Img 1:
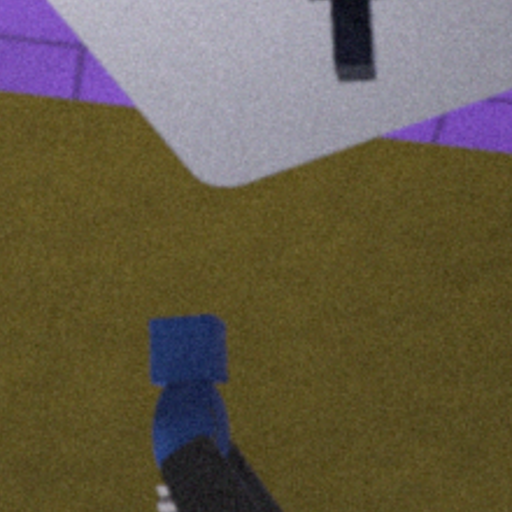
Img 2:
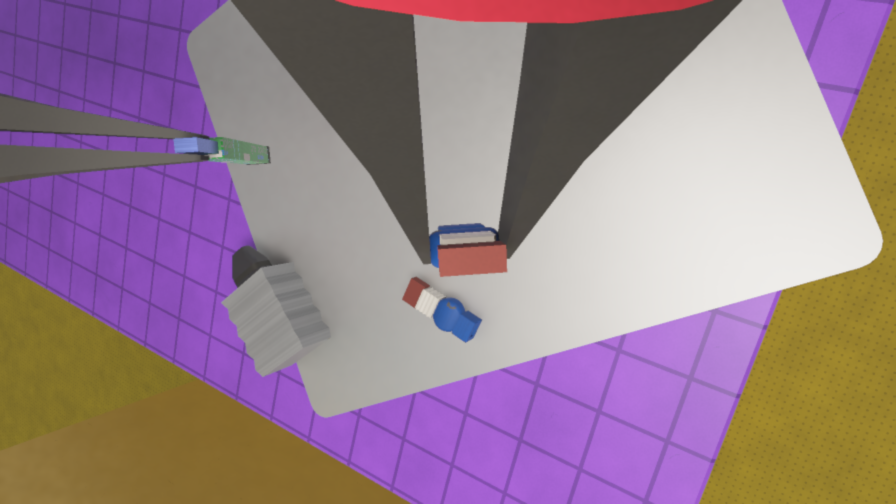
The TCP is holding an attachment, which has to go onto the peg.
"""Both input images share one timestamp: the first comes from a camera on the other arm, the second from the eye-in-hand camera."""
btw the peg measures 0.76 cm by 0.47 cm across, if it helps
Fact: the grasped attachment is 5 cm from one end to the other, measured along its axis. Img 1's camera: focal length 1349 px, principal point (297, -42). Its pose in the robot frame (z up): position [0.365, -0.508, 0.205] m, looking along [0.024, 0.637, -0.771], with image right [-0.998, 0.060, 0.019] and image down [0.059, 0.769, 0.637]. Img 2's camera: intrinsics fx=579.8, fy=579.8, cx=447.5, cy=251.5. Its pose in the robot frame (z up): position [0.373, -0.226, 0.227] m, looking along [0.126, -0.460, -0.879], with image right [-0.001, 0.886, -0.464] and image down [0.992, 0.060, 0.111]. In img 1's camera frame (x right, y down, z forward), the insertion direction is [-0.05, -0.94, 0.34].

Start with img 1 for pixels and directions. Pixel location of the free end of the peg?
(356, 73)

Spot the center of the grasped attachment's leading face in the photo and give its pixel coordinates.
(188, 320)

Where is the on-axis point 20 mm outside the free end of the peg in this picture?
(367, 246)

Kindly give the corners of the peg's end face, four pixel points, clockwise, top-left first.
(333, 67), (374, 64), (377, 80), (338, 83)

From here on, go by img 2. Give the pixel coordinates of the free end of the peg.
(185, 145)

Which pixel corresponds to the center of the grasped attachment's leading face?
(460, 241)

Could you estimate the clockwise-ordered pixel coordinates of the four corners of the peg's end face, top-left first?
(173, 138), (196, 137), (198, 151), (175, 152)

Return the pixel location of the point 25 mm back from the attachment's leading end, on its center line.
(465, 249)

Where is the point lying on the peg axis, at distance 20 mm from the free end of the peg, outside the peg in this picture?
(159, 141)

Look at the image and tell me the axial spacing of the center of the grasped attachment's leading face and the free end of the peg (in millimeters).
19

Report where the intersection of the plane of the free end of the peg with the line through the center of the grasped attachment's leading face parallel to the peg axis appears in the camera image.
(456, 235)

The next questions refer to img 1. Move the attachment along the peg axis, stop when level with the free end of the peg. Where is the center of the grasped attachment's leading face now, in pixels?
(185, 210)

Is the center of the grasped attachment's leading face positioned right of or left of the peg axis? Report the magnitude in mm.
25 mm left

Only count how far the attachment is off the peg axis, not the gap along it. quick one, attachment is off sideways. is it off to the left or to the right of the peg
to the left

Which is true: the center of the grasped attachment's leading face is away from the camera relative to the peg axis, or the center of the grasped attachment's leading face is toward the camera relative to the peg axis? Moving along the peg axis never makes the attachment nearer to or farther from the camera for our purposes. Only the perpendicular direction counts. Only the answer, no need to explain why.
Away

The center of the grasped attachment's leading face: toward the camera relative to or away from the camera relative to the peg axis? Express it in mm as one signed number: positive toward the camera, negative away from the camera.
-94

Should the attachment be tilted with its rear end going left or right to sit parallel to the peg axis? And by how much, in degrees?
1° left

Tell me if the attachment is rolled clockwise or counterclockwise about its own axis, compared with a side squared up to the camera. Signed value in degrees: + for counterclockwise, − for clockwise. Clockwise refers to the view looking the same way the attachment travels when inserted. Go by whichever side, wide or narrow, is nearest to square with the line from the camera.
+10
